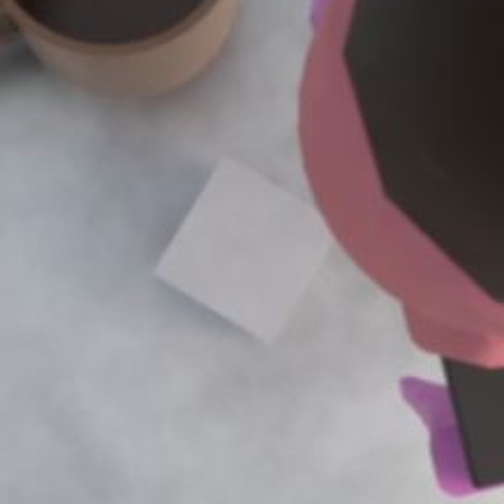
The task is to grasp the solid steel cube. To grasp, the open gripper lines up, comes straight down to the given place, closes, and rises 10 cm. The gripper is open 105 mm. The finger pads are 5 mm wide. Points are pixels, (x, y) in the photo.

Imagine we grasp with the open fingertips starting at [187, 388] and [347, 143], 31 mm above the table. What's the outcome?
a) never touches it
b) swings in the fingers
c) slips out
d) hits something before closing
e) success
e
